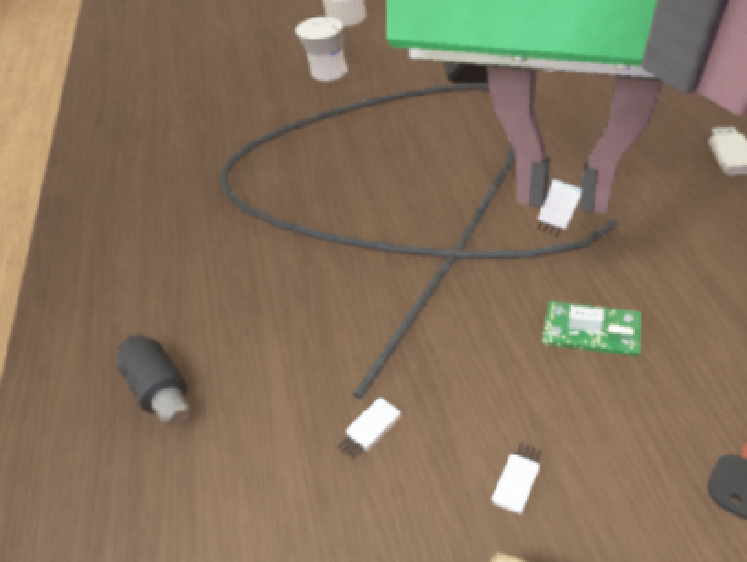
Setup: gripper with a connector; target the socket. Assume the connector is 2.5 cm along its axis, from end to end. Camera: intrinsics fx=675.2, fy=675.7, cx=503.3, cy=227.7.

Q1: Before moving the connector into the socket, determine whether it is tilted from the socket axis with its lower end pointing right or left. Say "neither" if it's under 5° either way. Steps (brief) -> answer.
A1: Lower end at x=547, y=232
20 mm back along its center line: x=562, y=197
If it were straight, that would be at x=548, y=194
The difference has a component of 14.4 px right
At about 2.63 px/mm, that's 14.4 / 2.63 = 5.5 mm
Its tail end leans asin(5.5 / 20) = 16° that way, so its lower end points left
Answer: left
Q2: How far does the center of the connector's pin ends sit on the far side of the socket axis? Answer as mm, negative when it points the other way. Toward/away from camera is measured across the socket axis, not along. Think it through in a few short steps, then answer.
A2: Lower end at x=547, y=232, socket at x=586, y=313
Gap along the axis ≈ 44.8 mm
Pushed straight in, it lands at x=544, y=305
Its miss has a component of 4.7 px away from the camera
Scale that way ≈ 1.73 px/mm
Offset = 4.7 / 1.73 = 2.7 mm
Answer: 2.7
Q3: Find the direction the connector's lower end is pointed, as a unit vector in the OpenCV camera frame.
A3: [-0.25, 0.68, 0.69]
